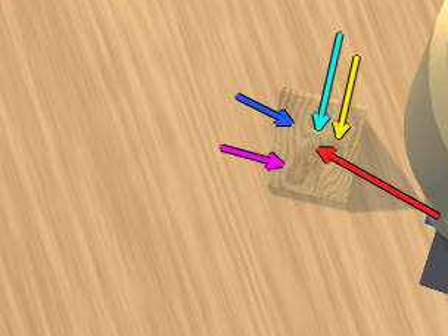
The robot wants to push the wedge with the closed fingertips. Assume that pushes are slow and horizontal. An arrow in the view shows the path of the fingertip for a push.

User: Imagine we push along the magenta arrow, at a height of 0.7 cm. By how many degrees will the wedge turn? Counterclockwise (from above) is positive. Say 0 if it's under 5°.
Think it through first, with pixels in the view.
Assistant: The push goes from (222, 147) to (280, 164).
In the view, it goes mostly right.
The center of mass is at (318, 136).
The push's line passes below the center of mass.
Pushing right, below the center of mass, turns it counterclockwise.
Answer: 11
